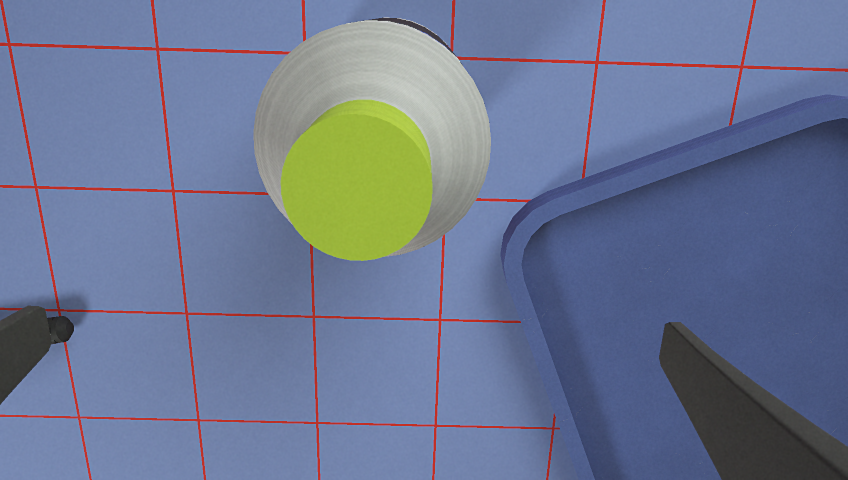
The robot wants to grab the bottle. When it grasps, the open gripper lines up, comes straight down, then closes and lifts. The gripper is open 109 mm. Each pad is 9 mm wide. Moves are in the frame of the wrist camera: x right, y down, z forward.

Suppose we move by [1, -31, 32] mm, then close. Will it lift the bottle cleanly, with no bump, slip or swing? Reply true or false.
true

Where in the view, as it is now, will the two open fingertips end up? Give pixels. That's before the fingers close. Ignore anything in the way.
[135, 171] and [612, 184]

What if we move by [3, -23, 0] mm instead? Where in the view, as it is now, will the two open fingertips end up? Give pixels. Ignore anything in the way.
[65, 197] and [678, 213]

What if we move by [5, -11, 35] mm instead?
[157, 257] and [626, 270]

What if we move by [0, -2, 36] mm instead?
[140, 297] and [604, 309]
